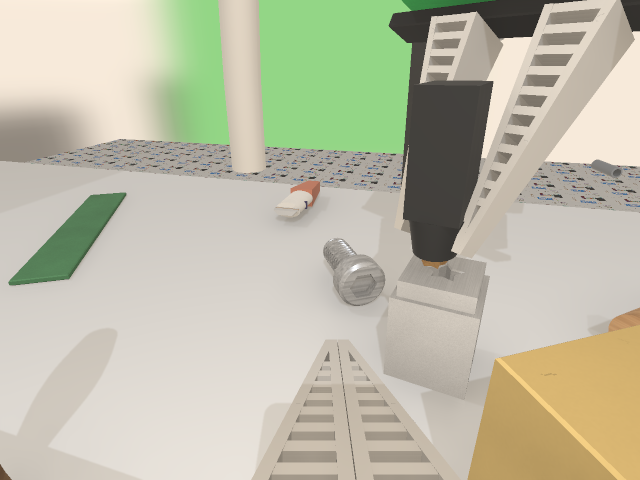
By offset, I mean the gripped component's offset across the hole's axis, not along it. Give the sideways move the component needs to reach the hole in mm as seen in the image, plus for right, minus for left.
+4.1 mm
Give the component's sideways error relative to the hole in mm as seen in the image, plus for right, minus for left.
-4.1 mm
